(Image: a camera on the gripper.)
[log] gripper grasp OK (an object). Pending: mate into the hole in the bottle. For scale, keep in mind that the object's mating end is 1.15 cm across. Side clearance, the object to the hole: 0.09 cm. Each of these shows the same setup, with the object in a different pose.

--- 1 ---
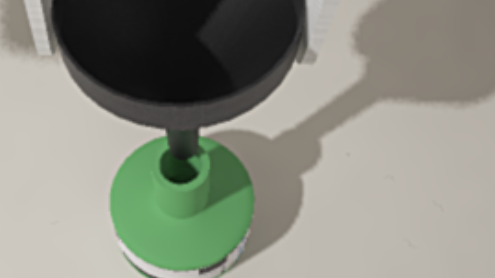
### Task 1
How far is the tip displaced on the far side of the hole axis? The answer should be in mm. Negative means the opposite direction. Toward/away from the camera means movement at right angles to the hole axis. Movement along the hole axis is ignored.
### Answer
+4.8
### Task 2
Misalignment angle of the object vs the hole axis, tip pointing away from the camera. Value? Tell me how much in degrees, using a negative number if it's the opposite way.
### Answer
0
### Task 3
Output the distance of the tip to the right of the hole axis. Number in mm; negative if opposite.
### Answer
+1.0
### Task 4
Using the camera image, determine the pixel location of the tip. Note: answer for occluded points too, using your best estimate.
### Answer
[183, 146]
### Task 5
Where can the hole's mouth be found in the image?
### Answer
[180, 164]
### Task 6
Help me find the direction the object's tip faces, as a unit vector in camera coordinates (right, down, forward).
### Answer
[0.10, 0.50, 0.86]

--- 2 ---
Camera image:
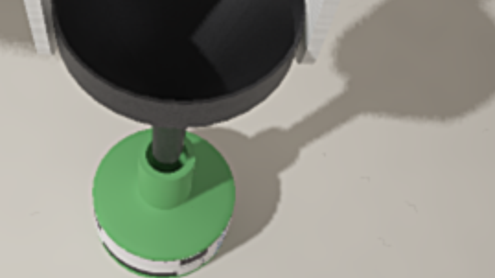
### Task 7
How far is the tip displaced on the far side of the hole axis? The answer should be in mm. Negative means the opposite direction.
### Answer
-0.7
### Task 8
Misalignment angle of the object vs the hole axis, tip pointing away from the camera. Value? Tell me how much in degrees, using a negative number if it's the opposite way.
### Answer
0
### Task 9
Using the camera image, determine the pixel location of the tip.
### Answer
[167, 149]
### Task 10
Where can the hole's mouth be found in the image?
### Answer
[166, 154]
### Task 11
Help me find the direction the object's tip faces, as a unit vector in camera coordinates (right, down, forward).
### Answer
[0.03, 0.52, 0.86]

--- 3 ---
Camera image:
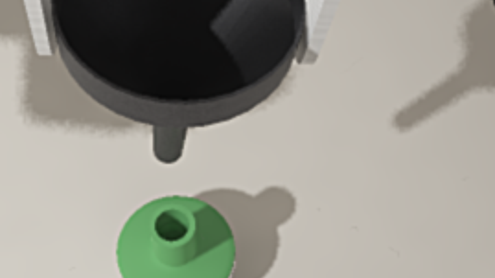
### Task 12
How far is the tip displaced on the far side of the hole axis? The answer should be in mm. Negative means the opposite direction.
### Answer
-0.4
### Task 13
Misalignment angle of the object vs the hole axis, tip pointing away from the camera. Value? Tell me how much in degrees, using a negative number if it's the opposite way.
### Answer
+1
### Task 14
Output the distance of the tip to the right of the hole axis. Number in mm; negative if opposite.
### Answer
+2.3
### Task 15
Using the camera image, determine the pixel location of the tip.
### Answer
[168, 150]
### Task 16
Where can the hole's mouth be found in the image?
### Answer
[171, 225]
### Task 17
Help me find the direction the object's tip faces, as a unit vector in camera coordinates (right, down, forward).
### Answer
[0.03, 0.52, 0.85]

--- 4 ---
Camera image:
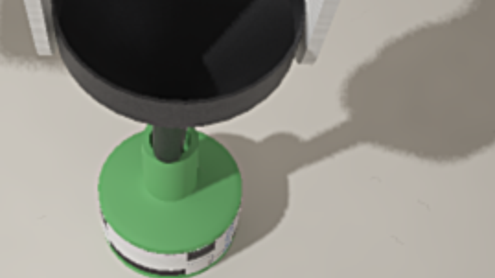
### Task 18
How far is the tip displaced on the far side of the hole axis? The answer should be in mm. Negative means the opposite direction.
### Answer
-5.2
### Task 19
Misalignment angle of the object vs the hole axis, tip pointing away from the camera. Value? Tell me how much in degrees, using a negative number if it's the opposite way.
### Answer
+7
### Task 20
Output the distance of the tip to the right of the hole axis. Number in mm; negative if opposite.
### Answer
-0.7
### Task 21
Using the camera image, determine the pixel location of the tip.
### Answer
[168, 150]
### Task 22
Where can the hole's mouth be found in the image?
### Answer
[170, 138]
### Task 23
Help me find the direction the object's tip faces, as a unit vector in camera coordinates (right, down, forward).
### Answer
[0.03, 0.52, 0.85]

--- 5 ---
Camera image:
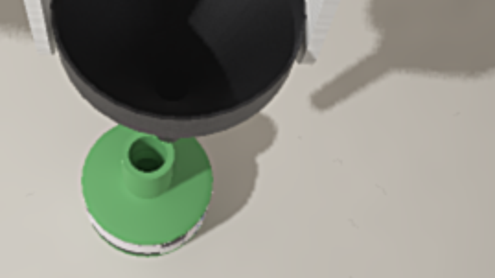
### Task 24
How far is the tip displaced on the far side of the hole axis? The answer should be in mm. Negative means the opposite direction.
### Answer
0.0
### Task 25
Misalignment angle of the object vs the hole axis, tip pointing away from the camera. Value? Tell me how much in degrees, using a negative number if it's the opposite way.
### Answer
0
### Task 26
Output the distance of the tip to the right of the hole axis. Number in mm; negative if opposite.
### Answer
+6.4
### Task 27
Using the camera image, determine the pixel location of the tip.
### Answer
[168, 129]
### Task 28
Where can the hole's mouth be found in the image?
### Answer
[147, 154]
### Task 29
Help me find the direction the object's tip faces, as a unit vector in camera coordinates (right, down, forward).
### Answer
[0.04, 0.41, 0.91]

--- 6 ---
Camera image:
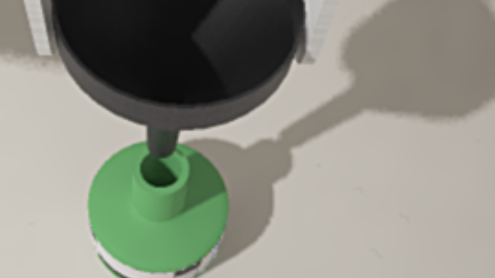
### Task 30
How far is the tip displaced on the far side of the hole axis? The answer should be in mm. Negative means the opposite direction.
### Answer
+3.6
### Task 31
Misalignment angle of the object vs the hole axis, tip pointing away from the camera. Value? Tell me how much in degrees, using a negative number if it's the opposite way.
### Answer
+2
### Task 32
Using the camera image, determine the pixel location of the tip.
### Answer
[161, 144]
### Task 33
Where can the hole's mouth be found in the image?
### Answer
[160, 168]
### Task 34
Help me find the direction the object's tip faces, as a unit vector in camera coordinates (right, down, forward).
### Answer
[0.01, 0.49, 0.87]

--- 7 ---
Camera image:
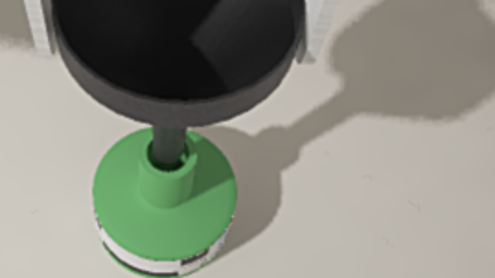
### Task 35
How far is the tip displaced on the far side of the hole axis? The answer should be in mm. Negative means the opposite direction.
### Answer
0.0
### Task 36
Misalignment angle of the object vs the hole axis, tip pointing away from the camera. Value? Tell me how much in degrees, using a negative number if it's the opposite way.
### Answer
0
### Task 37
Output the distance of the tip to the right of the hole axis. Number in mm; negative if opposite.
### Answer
0.0
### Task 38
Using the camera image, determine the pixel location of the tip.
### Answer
[168, 150]
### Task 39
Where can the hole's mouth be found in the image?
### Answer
[167, 152]
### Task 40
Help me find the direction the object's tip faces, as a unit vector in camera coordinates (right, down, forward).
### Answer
[0.03, 0.52, 0.85]

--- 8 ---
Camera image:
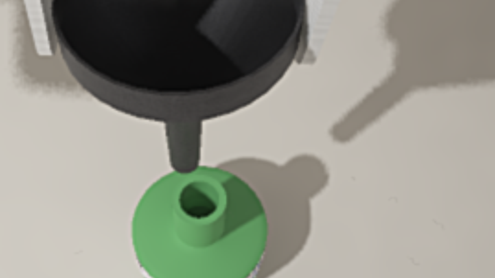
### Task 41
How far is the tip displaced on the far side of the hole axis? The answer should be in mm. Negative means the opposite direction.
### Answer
+3.8
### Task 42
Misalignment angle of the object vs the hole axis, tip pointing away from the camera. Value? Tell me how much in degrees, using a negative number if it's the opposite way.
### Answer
-5
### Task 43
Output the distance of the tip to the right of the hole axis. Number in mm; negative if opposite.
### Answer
-4.1
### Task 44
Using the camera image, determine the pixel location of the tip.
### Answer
[184, 160]
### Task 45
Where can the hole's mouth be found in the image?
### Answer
[199, 199]
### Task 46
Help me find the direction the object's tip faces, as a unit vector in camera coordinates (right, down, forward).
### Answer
[0.10, 0.57, 0.82]
